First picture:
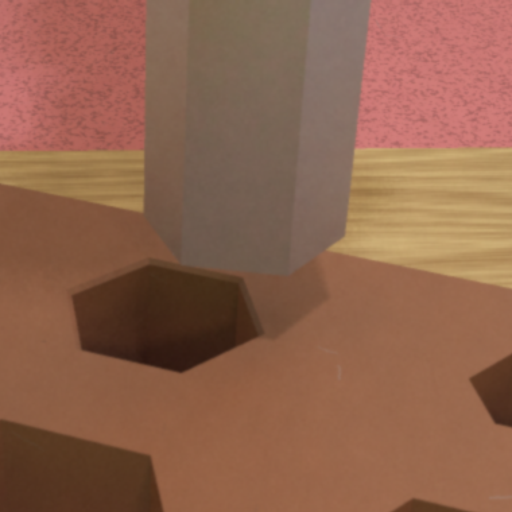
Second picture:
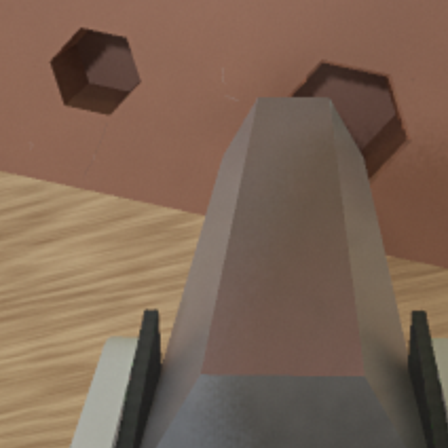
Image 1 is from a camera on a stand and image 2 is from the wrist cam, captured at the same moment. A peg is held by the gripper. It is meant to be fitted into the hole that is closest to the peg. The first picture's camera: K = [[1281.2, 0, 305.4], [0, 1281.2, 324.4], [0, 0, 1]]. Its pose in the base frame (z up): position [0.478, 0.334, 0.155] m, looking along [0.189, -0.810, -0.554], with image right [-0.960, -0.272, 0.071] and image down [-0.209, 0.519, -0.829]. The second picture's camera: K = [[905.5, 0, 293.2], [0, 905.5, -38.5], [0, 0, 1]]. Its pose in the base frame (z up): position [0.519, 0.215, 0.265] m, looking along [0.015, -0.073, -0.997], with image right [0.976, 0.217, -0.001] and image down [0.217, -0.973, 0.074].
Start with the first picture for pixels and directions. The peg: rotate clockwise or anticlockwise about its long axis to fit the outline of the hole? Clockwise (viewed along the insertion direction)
Clockwise

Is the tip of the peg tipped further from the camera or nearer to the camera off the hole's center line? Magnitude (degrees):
0°

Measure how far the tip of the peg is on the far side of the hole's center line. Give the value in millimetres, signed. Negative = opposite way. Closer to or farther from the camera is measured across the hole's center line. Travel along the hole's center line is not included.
2.0

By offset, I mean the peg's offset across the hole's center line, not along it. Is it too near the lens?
No

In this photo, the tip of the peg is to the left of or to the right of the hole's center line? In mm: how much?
Right, 13.3 mm

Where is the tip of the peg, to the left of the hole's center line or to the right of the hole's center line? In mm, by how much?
Right, 13.3 mm
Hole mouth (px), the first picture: (163, 311)
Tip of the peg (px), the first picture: (244, 226)
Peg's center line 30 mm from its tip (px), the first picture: (254, 58)
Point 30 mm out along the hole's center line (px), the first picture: (165, 156)
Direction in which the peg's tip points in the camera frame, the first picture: [-0.08, 0.83, 0.55]
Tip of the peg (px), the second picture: (293, 157)
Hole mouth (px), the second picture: (342, 126)
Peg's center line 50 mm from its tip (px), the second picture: (290, 235)
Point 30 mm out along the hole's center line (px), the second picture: (349, 159)
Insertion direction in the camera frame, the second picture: [0.00, -0.07, 1.00]
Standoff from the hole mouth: 16.5 mm
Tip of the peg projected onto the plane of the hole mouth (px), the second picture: (293, 138)
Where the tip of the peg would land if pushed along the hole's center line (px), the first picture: (240, 307)

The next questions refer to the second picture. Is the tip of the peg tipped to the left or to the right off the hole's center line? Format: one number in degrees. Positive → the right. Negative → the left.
0
